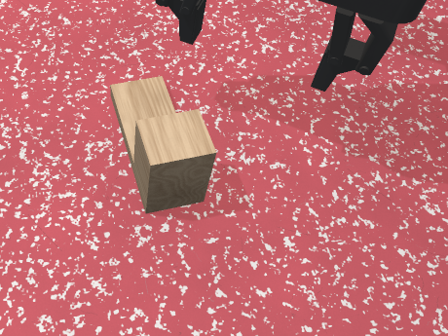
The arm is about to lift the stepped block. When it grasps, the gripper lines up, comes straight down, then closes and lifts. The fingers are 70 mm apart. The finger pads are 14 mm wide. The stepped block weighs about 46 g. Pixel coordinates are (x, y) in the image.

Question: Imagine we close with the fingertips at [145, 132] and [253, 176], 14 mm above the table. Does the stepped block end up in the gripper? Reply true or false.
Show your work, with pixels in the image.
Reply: Way in: clear.
The fingers overlap it by 37 mm from their tips.
They meet a corner or a slope.
That's too steep for friction to hold.
Answer: false
